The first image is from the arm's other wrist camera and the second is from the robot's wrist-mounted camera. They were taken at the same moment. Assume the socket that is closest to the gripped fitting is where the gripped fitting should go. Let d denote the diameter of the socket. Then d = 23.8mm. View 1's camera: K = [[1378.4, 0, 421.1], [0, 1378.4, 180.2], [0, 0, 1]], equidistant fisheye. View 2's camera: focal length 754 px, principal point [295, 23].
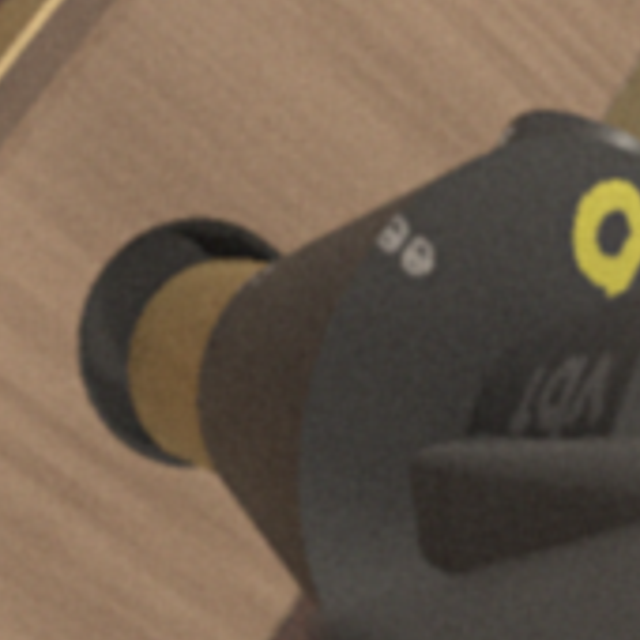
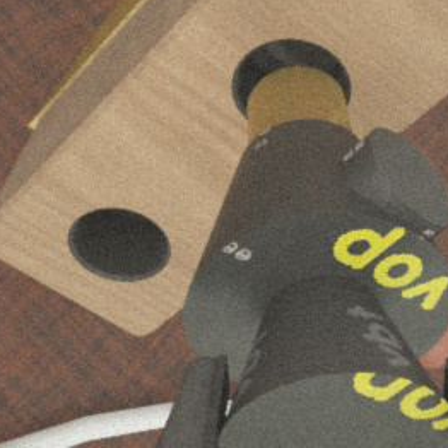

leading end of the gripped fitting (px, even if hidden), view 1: [220, 363]
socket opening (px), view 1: [199, 343]
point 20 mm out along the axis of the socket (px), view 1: [275, 362]
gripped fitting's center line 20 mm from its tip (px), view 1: [323, 389]
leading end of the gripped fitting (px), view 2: [296, 104]
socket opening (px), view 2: [291, 90]
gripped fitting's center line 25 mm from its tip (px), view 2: [306, 187]
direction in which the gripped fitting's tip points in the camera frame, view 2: [-0.07, -0.53, 0.85]
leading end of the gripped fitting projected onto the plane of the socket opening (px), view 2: [296, 97]
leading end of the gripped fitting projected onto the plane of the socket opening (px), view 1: [211, 361]
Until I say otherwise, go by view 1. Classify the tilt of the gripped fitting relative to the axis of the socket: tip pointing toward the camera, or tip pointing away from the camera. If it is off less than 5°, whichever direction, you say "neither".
toward
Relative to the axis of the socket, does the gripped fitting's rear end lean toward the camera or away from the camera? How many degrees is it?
6.6° away
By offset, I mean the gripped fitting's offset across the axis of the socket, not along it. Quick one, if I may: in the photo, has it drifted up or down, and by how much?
Down, 1.4 mm
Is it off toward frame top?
No
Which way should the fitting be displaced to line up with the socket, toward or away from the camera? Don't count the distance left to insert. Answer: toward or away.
toward
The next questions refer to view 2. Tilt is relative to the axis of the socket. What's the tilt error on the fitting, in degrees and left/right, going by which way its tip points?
6.5° left
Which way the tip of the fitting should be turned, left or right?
It should be turned to the right.
